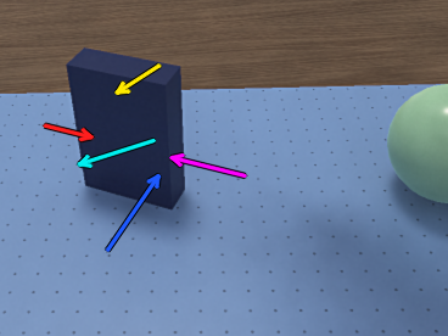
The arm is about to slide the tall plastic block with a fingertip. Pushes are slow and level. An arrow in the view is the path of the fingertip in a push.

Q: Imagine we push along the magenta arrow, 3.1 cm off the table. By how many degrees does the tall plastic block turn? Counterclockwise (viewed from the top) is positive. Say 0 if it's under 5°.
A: 0
